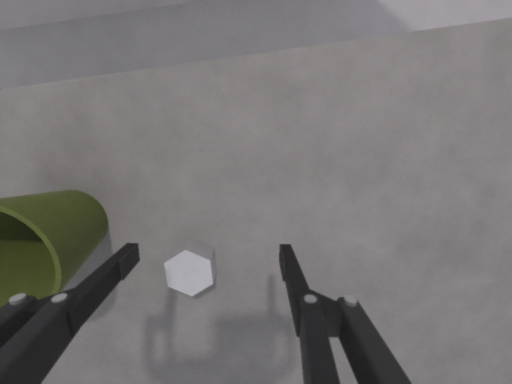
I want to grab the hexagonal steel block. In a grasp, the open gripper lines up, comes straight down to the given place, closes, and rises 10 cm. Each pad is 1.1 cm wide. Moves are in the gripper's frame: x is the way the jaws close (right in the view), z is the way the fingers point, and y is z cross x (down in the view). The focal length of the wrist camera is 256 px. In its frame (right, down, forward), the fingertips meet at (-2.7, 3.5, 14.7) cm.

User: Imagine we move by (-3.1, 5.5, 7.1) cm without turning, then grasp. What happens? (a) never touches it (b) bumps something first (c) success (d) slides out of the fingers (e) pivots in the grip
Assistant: c

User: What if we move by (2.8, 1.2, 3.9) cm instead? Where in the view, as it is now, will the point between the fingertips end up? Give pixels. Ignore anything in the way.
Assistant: (256, 242)

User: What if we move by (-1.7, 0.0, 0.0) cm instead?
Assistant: (179, 251)

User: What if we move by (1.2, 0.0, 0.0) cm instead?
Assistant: (229, 252)

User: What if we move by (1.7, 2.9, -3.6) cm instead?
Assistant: (235, 345)
